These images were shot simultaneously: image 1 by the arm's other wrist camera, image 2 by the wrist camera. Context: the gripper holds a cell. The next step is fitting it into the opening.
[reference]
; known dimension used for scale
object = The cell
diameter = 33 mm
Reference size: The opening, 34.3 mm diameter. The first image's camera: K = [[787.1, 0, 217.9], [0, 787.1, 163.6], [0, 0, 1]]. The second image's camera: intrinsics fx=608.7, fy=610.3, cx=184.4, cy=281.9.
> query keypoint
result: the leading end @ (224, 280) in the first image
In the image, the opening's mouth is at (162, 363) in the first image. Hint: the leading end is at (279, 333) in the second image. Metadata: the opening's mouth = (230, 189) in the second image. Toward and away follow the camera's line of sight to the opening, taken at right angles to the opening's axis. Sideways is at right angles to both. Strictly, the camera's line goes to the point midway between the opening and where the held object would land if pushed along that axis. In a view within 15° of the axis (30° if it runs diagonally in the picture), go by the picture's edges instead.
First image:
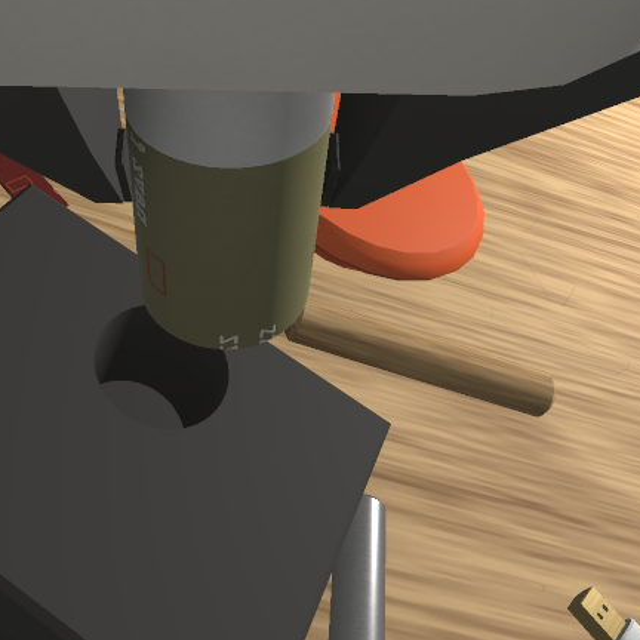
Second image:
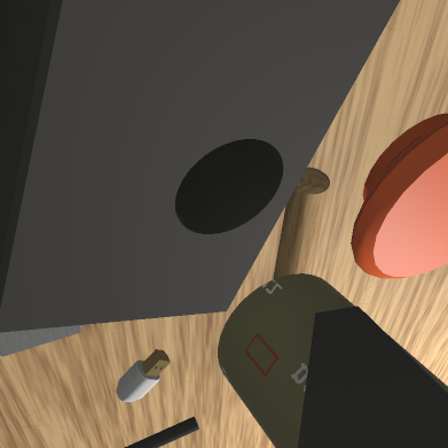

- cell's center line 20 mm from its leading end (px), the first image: (226, 206)
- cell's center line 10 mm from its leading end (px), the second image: (302, 358)
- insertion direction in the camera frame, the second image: [-0.38, -0.71, 0.58]
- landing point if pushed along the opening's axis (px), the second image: (198, 202)
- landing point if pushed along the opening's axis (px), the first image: (160, 401)
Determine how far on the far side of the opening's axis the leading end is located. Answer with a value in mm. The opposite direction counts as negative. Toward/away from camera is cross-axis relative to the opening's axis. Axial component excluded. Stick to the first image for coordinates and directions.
-9
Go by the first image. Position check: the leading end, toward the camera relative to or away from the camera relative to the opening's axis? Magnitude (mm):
toward, 9 mm
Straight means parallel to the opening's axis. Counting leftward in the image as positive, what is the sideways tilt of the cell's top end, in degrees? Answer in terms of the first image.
17°
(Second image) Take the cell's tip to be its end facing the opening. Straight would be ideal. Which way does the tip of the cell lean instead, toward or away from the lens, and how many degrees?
Away from the lens, 15°
